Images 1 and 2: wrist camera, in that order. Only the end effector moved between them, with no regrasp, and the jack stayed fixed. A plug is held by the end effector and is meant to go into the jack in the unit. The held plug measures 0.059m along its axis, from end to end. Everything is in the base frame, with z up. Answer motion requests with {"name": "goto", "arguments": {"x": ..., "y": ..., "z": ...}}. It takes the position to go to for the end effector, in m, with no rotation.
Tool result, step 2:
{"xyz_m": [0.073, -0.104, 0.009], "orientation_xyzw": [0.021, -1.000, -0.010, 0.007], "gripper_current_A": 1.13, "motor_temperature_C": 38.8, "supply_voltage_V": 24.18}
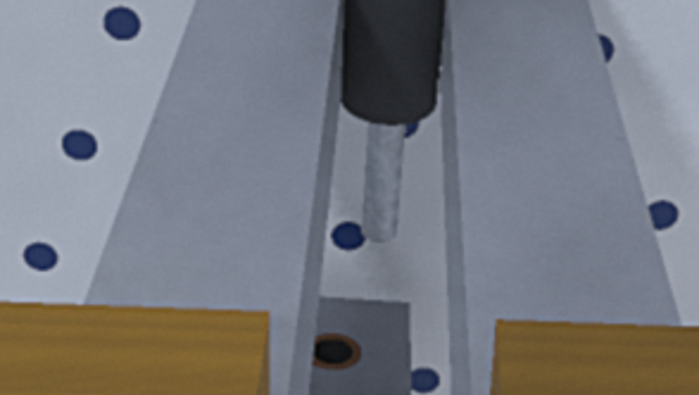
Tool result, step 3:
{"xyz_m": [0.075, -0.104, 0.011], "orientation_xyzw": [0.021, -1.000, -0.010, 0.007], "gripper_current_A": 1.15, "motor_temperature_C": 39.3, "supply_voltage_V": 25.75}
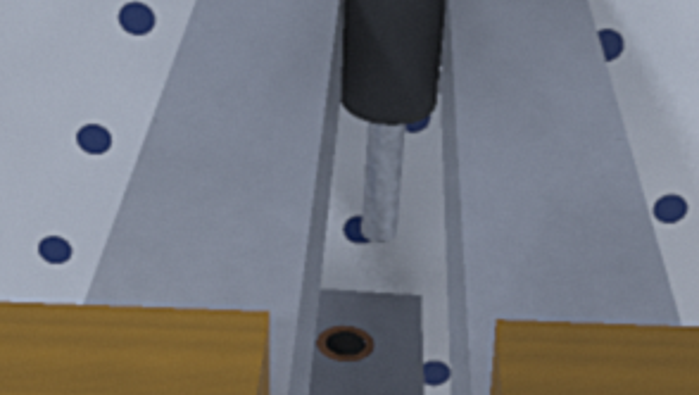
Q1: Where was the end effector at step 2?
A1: [0.073, -0.104, 0.009]
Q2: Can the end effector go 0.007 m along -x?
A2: {"name": "goto", "arguments": {"x": 0.068, "y": -0.104, "z": 0.011}}
